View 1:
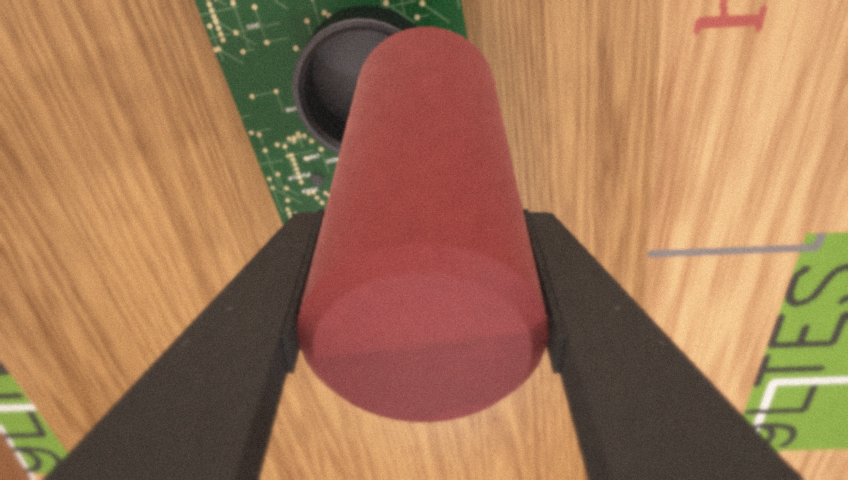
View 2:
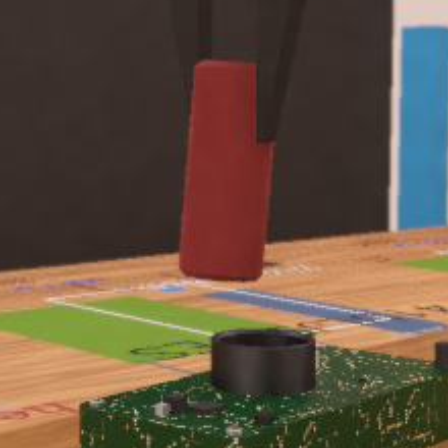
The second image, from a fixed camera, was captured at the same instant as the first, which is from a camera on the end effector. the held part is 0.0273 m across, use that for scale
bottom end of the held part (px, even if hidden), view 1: [426, 93]
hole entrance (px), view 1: [364, 94]
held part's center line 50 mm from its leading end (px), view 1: [423, 246]
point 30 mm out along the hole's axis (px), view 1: [351, 146]
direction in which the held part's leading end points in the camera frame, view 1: [0.01, -0.60, 0.80]
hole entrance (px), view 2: [263, 337]
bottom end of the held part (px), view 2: [219, 277]
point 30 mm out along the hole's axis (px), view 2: [264, 244]
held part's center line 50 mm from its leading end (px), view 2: [232, 123]
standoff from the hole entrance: 18 mm
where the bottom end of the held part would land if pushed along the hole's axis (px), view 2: [219, 333]
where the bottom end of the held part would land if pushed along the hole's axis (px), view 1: [425, 66]

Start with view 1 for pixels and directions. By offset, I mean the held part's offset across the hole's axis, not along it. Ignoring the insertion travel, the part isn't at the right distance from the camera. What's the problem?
It's too close to the camera.

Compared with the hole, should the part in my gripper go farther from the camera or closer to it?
It should go farther from the camera.

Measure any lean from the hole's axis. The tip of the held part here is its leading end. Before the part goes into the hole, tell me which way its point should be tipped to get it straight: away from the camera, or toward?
Away

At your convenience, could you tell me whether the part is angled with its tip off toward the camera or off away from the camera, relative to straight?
Toward

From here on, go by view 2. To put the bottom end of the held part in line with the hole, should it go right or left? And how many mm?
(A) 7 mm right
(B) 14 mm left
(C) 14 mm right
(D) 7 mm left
C

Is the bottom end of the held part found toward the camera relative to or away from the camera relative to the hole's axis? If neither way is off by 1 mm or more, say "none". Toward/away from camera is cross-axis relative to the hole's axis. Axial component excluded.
away

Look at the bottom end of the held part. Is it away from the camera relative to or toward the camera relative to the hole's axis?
away
